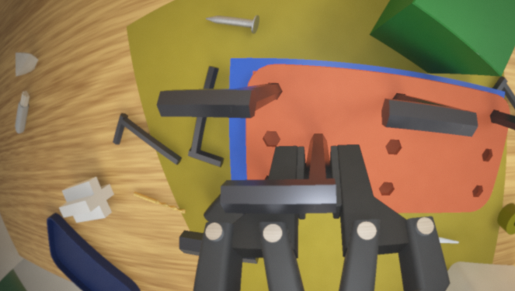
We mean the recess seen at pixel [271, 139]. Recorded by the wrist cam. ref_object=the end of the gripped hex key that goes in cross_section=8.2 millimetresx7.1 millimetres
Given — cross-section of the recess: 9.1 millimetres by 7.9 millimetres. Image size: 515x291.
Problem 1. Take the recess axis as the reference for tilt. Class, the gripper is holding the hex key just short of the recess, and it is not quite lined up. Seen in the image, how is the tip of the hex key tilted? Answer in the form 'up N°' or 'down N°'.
down 3°
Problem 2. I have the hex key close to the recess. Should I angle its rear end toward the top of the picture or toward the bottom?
Bottom
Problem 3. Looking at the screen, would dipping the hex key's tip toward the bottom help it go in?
No
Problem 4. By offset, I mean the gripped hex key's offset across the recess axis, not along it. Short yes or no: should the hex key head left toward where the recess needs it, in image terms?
Yes
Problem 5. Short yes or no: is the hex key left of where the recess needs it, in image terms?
No
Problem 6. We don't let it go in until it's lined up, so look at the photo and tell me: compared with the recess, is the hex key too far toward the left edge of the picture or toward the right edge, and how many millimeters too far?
Toward the right edge, 22.9 mm
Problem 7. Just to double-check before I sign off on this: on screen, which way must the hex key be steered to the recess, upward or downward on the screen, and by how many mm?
Upward, 1.2 mm
